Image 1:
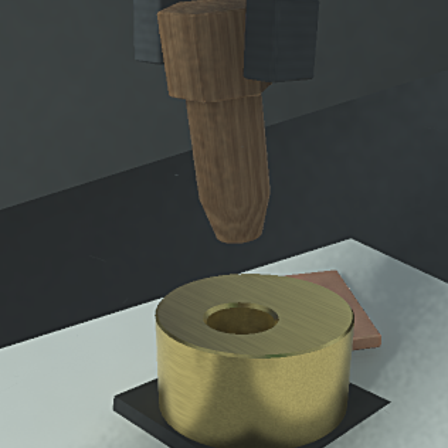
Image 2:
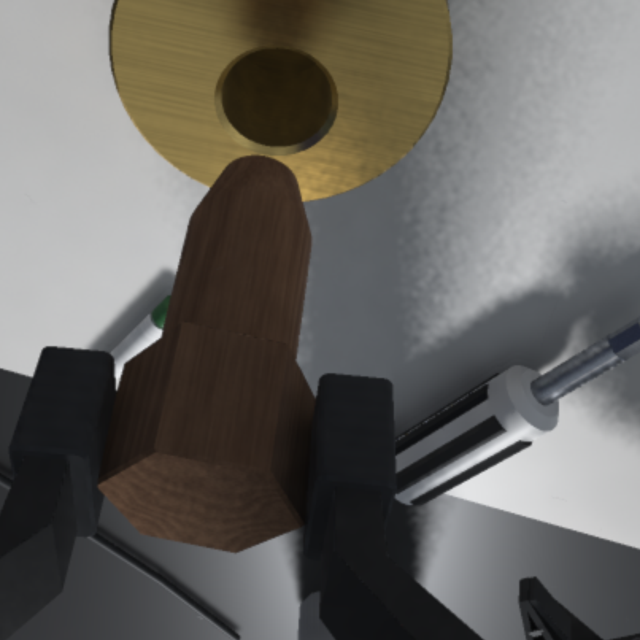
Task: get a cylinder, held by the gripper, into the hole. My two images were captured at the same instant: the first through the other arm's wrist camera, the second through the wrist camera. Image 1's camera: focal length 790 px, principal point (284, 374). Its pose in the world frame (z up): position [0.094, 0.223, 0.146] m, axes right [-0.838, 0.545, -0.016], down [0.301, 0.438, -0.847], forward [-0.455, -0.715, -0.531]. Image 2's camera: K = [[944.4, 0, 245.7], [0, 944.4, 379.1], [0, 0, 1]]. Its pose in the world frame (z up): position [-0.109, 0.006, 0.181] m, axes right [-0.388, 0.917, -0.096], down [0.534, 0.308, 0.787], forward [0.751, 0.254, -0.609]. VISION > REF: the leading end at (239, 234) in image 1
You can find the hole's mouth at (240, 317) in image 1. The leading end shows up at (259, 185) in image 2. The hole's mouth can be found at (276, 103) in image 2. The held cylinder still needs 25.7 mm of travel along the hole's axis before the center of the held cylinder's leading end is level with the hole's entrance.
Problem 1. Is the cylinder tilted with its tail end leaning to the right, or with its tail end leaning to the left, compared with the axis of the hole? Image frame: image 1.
Left
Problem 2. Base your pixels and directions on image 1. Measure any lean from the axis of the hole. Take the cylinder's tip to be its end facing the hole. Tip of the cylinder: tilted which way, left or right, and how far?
6.6° to the right
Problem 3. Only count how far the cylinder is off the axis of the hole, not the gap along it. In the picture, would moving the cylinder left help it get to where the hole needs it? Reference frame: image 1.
No
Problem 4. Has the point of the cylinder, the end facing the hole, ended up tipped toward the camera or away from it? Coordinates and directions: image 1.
Away from it
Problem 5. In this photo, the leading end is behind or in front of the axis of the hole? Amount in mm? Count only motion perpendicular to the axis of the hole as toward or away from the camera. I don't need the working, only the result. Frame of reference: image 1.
Behind, 1.0 mm
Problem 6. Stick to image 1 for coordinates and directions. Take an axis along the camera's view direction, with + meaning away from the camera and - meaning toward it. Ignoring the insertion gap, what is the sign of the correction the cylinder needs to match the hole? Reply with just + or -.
-
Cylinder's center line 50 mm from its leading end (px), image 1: (218, 48)
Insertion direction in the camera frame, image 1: [-0.04, 0.87, 0.48]
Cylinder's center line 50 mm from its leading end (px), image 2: (211, 441)
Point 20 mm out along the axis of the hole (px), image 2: (268, 167)
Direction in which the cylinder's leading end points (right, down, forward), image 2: [0.14, -0.81, 0.57]
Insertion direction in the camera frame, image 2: [0.08, -0.74, 0.67]
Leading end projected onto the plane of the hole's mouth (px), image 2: (269, 101)
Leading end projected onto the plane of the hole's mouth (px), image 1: (238, 316)
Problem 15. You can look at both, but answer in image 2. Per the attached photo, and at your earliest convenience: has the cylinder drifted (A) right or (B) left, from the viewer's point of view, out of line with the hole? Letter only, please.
B
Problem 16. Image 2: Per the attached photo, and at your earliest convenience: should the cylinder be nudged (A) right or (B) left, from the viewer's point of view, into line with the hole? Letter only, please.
A
